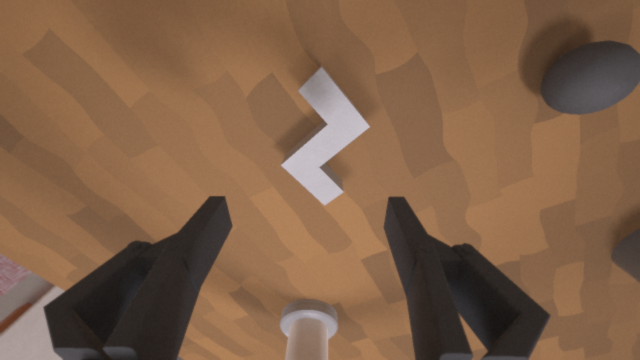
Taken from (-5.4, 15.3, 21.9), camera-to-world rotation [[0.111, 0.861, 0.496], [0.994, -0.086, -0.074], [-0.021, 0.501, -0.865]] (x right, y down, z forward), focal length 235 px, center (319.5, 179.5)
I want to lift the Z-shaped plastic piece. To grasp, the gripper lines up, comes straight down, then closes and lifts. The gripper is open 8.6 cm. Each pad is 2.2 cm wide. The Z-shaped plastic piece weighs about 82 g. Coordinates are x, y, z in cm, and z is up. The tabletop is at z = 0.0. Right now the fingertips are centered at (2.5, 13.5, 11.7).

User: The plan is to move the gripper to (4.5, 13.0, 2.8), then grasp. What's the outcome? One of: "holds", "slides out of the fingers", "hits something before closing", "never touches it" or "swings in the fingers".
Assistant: never touches it

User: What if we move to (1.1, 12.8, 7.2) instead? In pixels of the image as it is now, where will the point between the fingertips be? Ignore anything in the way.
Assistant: (298, 157)

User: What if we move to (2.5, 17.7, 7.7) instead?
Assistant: (371, 172)
